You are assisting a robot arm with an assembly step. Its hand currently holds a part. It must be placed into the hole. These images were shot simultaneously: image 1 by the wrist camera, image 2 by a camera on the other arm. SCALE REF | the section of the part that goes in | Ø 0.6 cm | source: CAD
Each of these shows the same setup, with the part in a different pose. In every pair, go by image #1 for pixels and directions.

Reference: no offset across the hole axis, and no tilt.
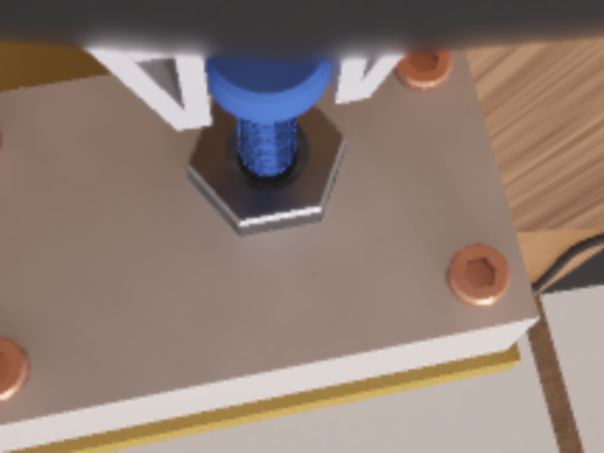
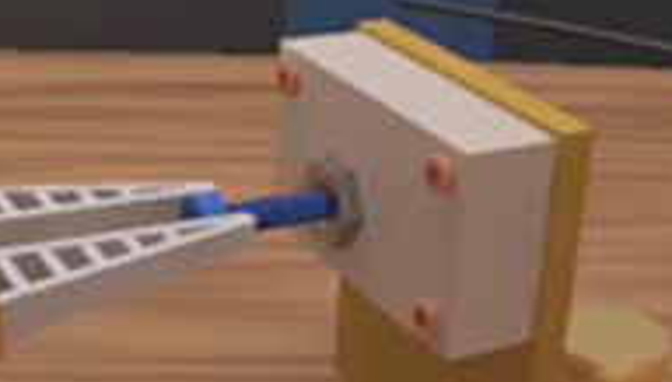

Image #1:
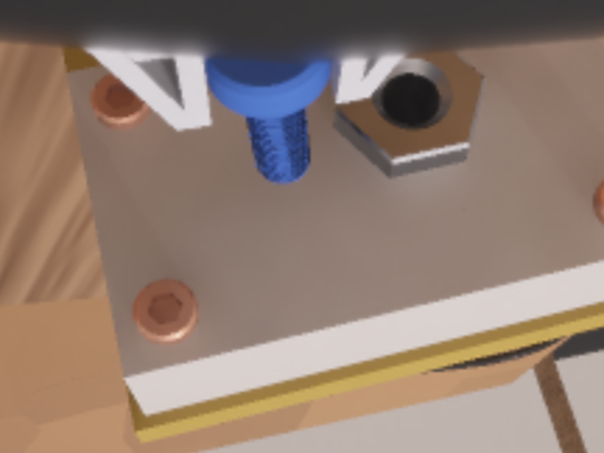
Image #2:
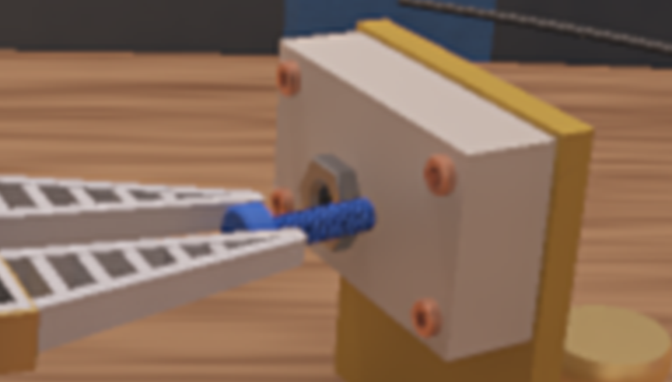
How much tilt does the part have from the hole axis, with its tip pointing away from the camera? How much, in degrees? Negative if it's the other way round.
1
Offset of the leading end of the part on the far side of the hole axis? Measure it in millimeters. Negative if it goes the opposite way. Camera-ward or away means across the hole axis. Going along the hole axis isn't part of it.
-10
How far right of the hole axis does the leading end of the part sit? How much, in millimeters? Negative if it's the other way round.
-13
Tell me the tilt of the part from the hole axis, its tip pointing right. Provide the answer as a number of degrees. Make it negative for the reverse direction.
3
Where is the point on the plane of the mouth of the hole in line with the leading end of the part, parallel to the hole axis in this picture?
(283, 160)

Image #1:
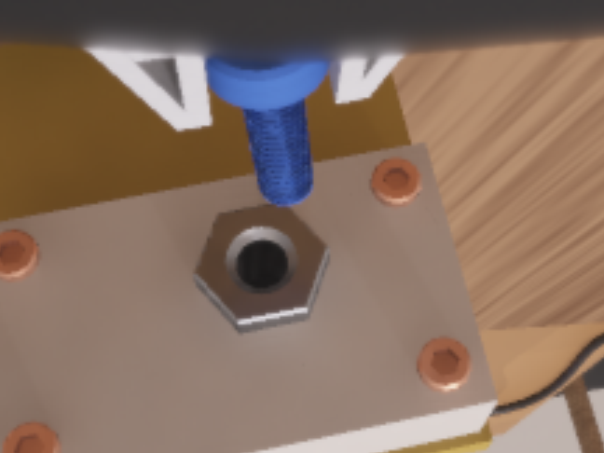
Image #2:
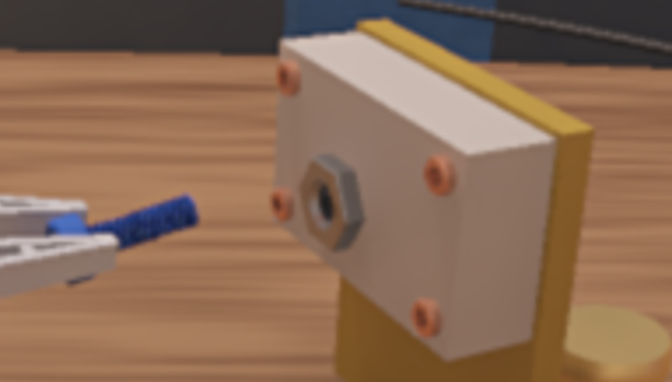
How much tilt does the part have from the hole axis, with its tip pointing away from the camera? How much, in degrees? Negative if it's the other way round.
-8
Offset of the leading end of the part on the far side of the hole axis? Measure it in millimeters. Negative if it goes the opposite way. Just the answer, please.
-1
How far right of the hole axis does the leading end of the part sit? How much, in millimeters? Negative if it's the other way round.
4
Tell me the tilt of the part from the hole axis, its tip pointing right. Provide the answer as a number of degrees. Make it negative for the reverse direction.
3
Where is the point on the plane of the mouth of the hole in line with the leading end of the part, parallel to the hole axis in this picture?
(291, 264)

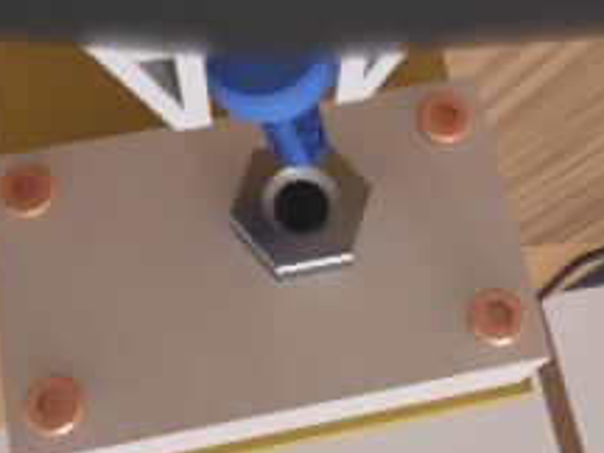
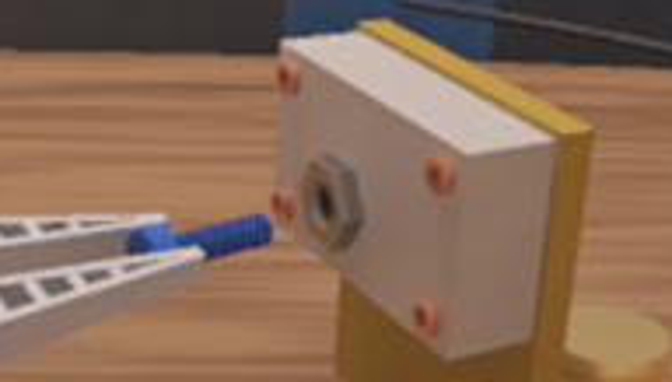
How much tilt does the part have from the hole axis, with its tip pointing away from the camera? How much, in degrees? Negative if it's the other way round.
3
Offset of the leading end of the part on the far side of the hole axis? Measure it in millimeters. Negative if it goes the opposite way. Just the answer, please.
3
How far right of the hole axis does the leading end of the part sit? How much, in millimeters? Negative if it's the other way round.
-1
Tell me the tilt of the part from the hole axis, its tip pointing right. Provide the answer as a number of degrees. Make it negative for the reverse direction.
9
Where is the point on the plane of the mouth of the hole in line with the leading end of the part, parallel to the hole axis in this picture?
(297, 179)

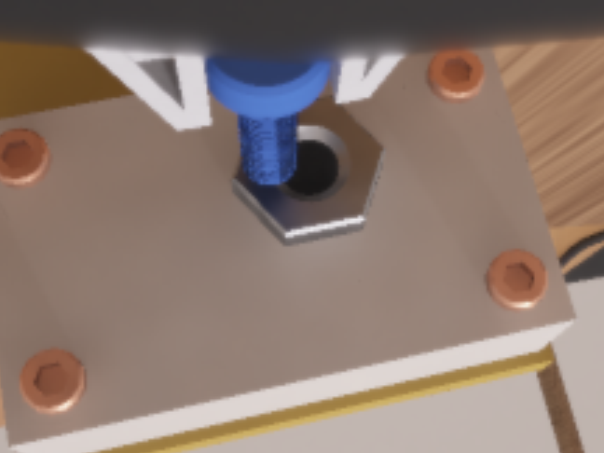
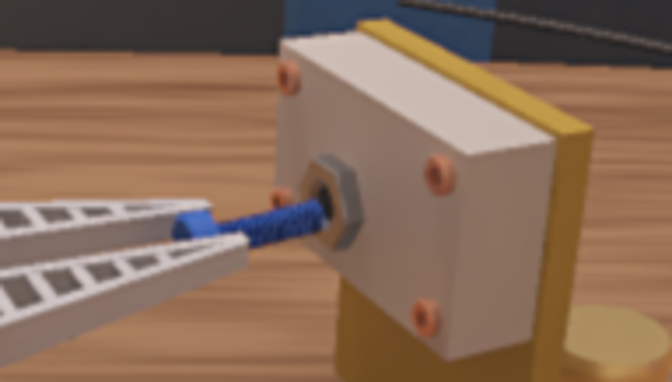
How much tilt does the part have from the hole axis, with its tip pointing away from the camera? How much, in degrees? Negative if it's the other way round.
-4
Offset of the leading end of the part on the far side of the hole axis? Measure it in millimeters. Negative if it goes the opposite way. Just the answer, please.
-1
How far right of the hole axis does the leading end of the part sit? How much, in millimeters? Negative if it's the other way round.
-4
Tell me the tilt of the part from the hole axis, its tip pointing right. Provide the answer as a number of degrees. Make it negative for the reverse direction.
1
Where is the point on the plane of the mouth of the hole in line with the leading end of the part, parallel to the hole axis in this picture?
(269, 172)
